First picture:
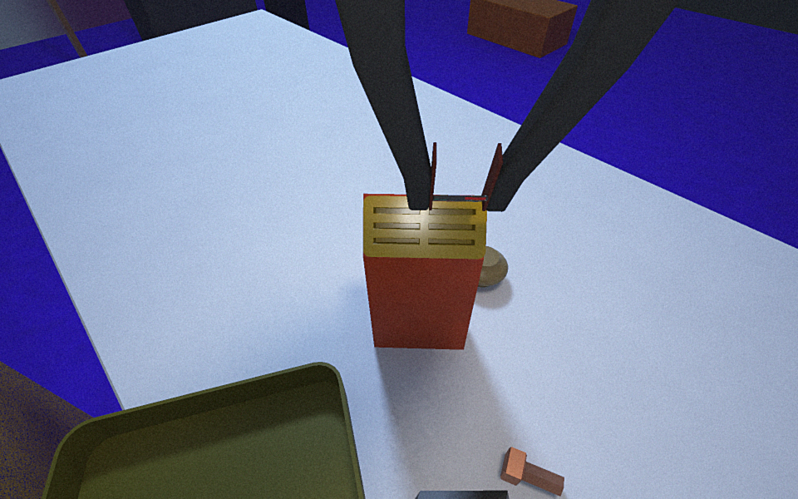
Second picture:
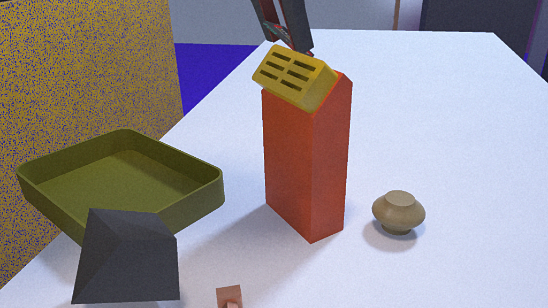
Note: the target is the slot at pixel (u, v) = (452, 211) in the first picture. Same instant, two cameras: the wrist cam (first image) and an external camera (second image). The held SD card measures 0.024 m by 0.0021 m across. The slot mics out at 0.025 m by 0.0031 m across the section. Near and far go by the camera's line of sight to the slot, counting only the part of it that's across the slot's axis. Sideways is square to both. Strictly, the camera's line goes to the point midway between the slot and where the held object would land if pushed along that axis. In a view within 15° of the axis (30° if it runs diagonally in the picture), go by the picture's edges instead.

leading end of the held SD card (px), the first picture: [454, 199]
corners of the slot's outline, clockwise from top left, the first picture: [429, 208], [475, 209], [475, 215], [429, 214]
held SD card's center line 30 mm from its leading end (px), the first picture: [460, 197]
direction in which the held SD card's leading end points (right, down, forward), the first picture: [0.04, -0.10, 0.99]
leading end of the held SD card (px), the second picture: [303, 52]
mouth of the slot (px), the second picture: [303, 65]
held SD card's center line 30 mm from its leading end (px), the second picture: [274, 26]
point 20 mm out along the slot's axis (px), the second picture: [285, 49]
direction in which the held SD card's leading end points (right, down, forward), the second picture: [0.65, 0.40, 0.64]
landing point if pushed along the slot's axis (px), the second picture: [309, 57]
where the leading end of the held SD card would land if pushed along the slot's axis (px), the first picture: [453, 200]

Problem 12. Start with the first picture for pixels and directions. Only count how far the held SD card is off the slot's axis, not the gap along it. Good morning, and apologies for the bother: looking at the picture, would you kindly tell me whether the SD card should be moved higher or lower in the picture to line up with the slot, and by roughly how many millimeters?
Lower, by 6.3 mm

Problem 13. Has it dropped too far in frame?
No

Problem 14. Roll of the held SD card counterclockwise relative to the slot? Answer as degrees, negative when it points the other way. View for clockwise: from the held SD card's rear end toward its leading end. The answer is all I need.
0
